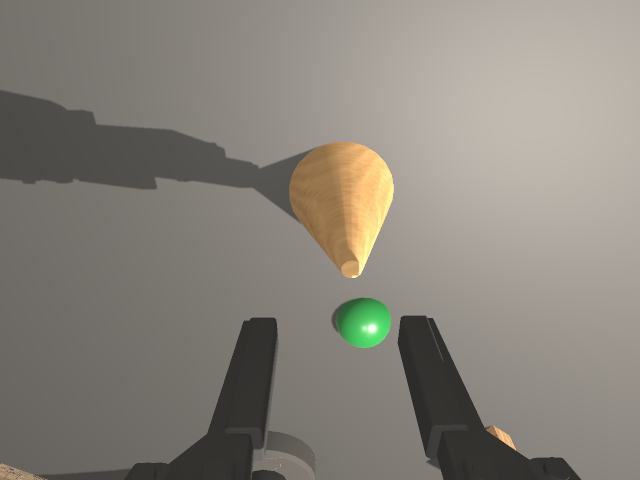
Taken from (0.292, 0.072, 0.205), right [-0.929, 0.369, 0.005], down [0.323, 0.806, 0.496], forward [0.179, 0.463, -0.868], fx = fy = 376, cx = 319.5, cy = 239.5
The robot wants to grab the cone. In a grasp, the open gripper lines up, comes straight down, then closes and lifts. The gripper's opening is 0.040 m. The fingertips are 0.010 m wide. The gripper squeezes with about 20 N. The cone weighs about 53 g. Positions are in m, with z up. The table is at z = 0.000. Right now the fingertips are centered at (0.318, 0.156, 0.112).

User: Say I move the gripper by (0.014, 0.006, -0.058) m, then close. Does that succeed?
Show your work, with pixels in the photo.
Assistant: Open fingertips: (267, 262) and (351, 261)
Their height above the table: 0.053 m
Way in: a finger hits the cone at (356, 271).
Answer: No
